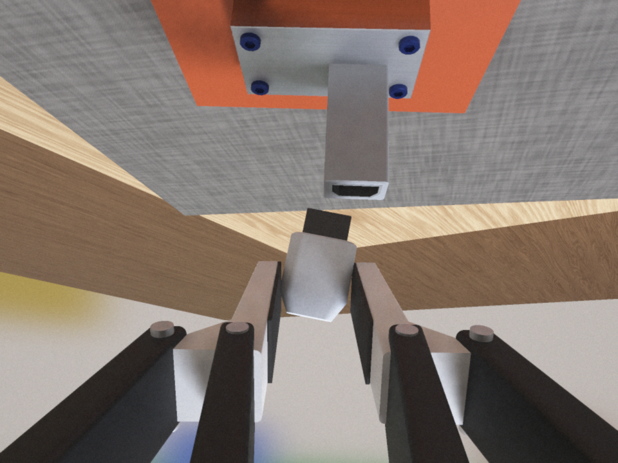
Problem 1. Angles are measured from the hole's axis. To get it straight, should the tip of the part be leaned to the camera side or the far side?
Lean it 5° to the far side.
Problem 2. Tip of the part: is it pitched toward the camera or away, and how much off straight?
Toward, 5°
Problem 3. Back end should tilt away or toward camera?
toward
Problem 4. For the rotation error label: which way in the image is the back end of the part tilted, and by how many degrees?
Left, 9°
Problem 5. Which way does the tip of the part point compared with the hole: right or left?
Right
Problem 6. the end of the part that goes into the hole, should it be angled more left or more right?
left
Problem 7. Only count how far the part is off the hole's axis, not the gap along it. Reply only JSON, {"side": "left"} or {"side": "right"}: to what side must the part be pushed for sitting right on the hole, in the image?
{"side": "right"}
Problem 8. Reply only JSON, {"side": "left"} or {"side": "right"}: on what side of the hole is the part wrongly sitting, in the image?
{"side": "left"}
